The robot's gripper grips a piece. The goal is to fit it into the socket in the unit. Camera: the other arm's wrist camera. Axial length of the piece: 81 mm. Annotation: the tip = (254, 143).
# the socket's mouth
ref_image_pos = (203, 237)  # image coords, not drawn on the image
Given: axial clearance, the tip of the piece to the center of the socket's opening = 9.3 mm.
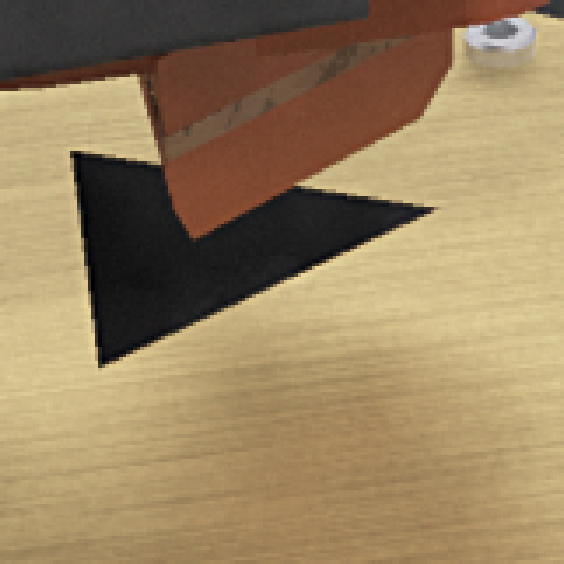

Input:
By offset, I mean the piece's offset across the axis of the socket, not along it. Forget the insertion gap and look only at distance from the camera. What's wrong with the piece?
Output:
Too close to the camera.
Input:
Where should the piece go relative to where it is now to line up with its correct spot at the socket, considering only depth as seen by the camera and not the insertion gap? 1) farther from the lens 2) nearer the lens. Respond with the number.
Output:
1
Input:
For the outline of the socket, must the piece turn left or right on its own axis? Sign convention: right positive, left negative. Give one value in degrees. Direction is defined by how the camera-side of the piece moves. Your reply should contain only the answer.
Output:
-3
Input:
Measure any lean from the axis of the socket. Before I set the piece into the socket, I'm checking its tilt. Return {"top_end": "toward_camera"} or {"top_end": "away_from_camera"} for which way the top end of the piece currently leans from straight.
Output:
{"top_end": "toward_camera"}
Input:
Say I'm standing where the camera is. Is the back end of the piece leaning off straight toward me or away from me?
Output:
Toward
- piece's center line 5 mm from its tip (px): (248, 76)
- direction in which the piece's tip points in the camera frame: [0.03, 0.73, 0.69]
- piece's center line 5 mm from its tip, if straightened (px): (247, 74)
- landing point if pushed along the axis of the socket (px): (265, 264)
